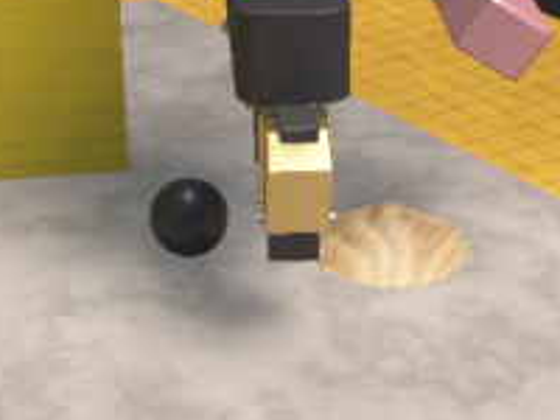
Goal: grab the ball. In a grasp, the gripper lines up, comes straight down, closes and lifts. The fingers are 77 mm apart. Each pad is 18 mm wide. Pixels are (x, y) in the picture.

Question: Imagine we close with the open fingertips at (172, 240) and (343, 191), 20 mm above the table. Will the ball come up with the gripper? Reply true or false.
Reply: false
